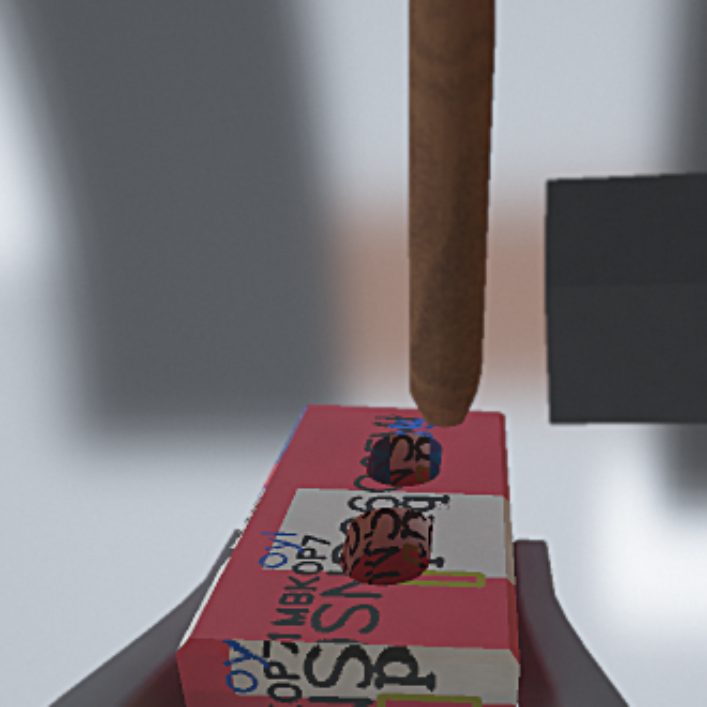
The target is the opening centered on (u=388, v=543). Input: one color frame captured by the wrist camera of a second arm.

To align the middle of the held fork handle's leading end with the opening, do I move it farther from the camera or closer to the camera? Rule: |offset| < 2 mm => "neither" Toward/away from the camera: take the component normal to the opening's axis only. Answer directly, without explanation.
Farther
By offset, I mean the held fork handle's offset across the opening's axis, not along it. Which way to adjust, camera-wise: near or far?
Far.
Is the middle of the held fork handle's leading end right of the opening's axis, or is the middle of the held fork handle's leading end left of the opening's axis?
Right
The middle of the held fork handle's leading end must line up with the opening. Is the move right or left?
Left
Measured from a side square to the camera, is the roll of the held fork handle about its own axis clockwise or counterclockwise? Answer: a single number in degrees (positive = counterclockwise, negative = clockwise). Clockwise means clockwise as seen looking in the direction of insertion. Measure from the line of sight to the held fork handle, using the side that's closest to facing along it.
-6
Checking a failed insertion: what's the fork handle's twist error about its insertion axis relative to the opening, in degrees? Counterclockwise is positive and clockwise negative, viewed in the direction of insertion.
-4°
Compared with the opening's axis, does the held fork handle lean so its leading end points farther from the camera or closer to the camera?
Closer
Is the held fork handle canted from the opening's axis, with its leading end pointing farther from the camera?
No
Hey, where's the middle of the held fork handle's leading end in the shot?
(446, 412)
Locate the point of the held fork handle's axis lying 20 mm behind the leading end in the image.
(449, 233)
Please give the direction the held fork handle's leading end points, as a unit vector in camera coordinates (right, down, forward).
[-0.03, 0.89, 0.46]
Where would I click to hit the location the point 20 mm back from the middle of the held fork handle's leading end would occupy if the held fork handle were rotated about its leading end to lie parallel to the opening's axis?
(450, 235)
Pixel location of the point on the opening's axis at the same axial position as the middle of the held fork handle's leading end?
(384, 386)
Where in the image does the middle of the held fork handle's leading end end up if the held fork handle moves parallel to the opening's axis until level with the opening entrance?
(443, 576)
